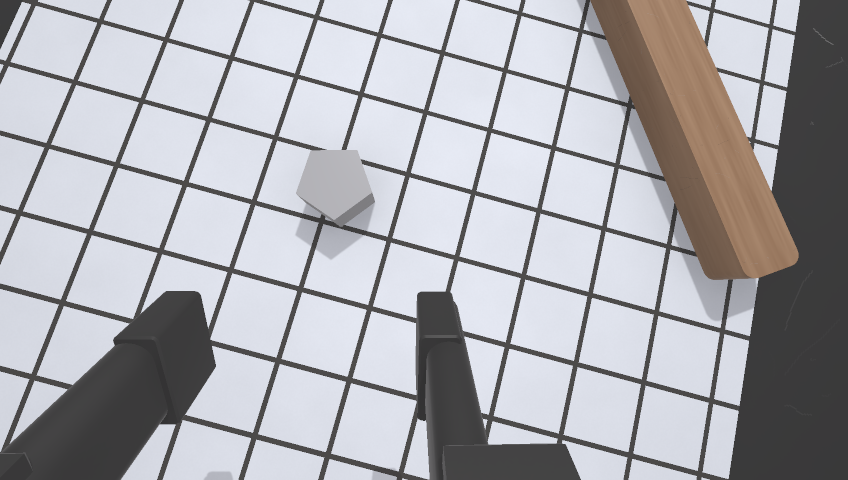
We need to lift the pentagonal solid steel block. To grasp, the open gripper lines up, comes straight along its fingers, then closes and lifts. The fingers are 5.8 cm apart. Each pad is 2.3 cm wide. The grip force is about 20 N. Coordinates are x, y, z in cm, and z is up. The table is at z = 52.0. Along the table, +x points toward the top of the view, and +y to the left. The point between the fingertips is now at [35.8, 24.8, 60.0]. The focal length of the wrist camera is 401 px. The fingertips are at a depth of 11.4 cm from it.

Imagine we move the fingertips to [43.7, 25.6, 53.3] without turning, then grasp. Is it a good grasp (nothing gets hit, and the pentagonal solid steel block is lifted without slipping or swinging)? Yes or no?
Yes

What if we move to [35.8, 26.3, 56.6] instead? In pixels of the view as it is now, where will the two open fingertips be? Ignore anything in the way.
[211, 322] and [372, 321]

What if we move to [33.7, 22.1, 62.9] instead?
[271, 446] and [548, 442]

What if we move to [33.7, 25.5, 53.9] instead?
[259, 367] and [395, 366]

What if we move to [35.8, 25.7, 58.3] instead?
[205, 326] and [386, 325]
